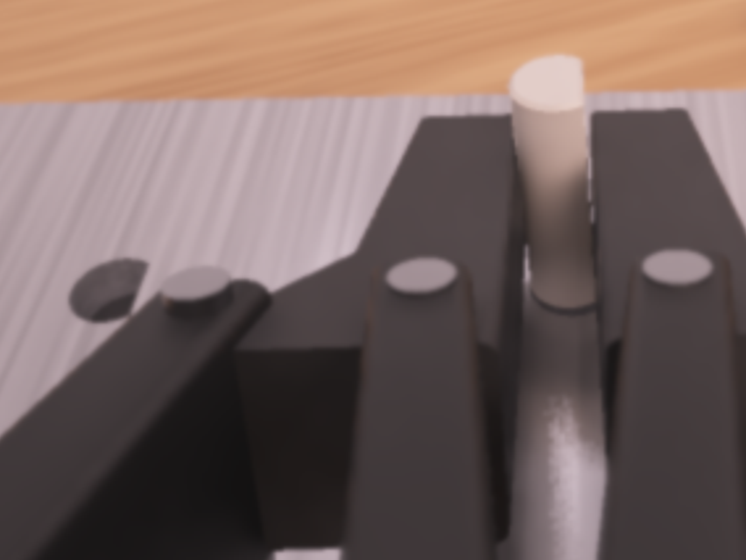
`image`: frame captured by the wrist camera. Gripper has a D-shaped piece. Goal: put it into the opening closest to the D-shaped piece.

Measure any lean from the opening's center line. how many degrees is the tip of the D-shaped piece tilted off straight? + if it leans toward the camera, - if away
+3°

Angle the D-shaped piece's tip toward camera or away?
away

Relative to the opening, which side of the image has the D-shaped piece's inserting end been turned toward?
Right

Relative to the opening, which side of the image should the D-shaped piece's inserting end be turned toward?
Left
